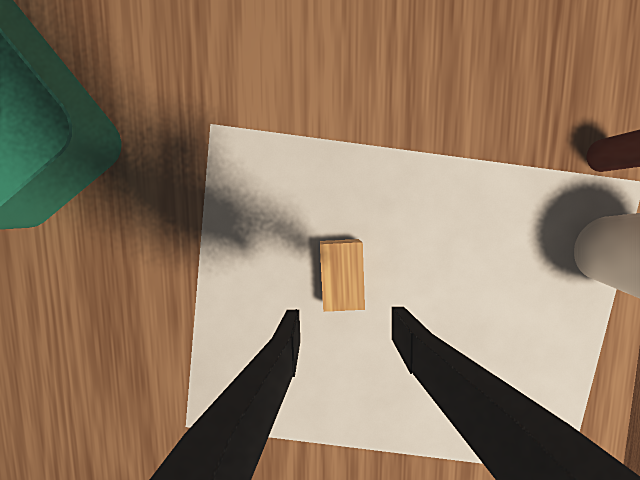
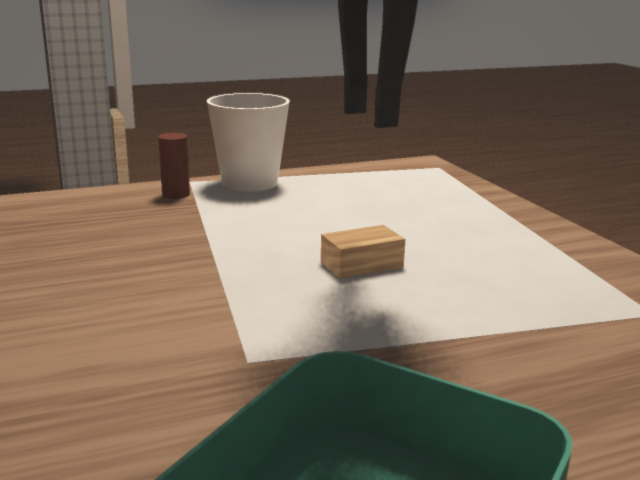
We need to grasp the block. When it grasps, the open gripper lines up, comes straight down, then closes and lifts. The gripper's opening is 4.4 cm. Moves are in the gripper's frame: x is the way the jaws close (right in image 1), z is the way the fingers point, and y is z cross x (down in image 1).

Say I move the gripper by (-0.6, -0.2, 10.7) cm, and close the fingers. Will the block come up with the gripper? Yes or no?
No

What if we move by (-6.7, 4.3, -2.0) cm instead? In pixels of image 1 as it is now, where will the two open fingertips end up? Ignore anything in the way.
(145, 445) and (247, 442)

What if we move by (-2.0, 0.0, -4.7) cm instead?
(223, 391) and (365, 388)
